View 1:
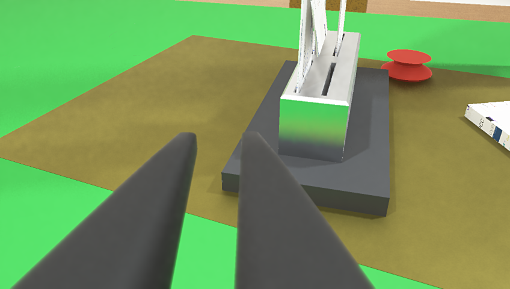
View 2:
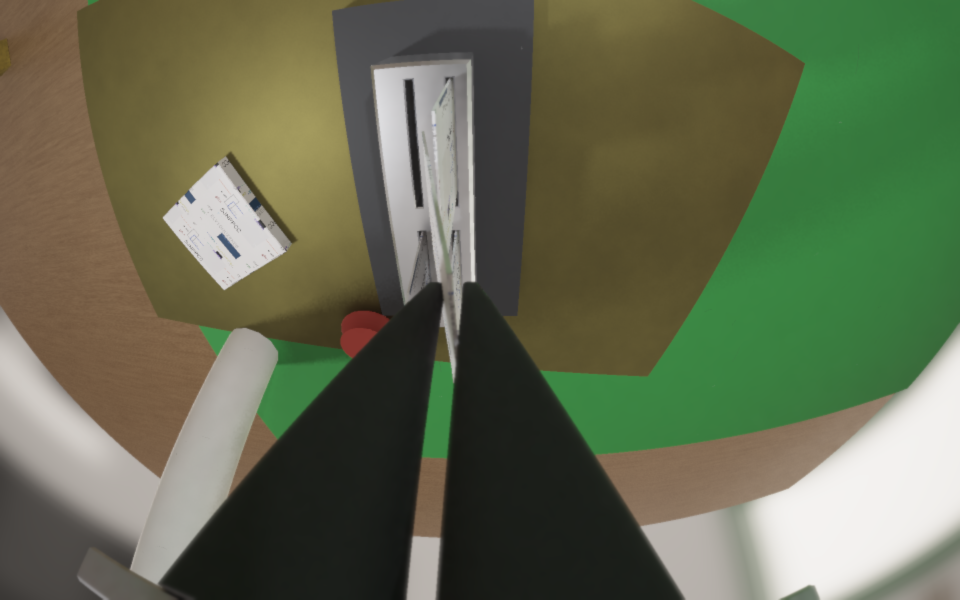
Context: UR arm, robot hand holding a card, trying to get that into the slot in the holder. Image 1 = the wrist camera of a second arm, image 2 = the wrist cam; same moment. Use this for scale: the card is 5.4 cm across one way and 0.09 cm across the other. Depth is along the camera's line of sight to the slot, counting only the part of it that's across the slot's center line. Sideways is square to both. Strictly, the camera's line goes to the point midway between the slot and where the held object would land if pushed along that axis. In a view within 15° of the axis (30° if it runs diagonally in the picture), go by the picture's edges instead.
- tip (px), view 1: (322, 43)
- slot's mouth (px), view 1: (329, 77)
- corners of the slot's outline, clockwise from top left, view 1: (331, 61), (336, 62), (326, 95), (321, 94)
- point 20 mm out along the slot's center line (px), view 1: (332, 45)
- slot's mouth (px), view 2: (413, 147)
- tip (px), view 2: (429, 198)
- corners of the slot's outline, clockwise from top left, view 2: (404, 80), (412, 79), (422, 207), (415, 207)
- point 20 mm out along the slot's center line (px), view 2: (404, 165)
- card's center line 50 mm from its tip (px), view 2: (441, 275)
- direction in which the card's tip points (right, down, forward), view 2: [-0.18, -0.63, 0.75]
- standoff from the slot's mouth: 16 mm
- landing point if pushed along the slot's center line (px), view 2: (433, 181)
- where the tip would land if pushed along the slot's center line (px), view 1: (320, 67)
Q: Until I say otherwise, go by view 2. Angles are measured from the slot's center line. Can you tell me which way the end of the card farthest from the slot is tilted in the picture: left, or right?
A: Right
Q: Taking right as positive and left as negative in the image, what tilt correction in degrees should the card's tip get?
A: 9°
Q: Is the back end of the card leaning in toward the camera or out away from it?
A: toward
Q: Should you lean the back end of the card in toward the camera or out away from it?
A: away
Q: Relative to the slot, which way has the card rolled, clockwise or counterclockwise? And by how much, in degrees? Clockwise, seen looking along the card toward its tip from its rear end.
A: counterclockwise, 1°
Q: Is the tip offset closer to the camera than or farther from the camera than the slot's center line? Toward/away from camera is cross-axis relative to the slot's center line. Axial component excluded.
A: farther
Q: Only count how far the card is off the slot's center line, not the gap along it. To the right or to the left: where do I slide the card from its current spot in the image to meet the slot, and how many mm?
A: To the left, 13 mm
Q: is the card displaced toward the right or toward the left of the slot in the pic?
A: toward the right
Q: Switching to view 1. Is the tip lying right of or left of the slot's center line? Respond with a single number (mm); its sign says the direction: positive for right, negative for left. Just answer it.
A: -6
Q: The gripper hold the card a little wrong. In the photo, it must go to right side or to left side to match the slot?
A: Right side
